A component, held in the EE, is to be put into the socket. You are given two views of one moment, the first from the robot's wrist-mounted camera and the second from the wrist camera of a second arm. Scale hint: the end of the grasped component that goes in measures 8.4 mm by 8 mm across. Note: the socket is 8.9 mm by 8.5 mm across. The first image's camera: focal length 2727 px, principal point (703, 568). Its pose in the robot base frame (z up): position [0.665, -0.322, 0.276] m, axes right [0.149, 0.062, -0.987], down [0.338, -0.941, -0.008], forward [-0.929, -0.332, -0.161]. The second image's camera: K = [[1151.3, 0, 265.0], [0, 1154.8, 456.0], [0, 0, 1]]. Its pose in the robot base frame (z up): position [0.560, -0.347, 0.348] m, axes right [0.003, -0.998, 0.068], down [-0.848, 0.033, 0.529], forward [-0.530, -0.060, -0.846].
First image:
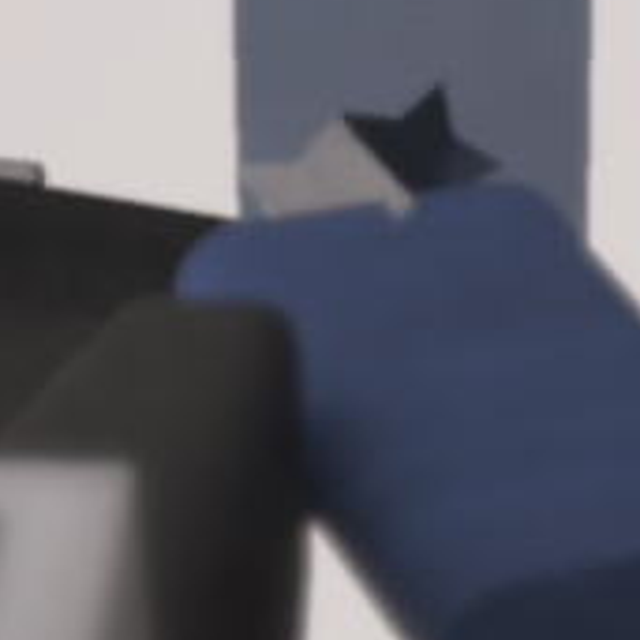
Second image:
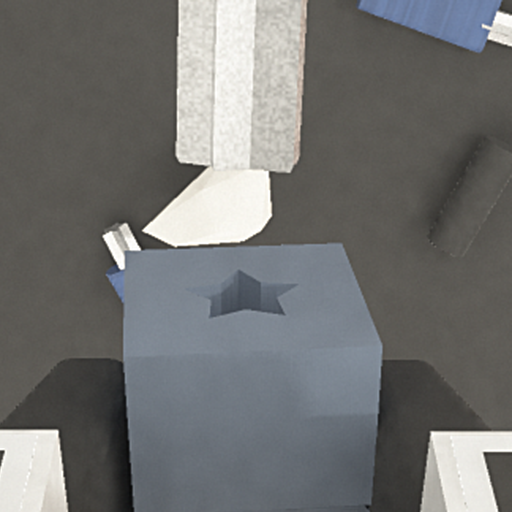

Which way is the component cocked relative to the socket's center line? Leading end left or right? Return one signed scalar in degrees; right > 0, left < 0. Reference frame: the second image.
-2
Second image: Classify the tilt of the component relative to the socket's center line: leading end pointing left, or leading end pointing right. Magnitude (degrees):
left, 2 degrees
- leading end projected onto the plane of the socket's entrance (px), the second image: (243, 324)
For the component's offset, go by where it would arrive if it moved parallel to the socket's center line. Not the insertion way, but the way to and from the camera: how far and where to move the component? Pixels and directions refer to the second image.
5 mm farther from the camera
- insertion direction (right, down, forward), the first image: [-0.13, -0.34, 0.93]
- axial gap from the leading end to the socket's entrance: 12 mm
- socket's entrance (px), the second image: (243, 294)
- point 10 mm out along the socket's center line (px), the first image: (421, 206)
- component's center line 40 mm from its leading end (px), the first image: (559, 510)
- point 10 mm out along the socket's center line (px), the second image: (242, 164)
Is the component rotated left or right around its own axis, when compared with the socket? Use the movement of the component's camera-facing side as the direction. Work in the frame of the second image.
right
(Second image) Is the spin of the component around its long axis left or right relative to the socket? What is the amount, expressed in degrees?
right, 6 degrees
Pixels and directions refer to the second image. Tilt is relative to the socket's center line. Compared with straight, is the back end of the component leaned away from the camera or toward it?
Away from the camera
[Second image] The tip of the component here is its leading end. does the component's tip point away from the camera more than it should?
no
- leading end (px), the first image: (316, 204)
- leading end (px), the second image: (242, 165)
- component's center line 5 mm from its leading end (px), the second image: (244, 85)
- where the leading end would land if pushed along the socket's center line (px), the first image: (316, 156)
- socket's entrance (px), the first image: (414, 165)
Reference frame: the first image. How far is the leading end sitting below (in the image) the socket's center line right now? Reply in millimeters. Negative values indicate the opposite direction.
-1
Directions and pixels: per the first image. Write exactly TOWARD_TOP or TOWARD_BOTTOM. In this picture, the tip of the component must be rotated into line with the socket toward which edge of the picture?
TOWARD_BOTTOM
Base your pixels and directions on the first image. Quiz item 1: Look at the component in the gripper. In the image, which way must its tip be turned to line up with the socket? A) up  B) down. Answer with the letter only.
B
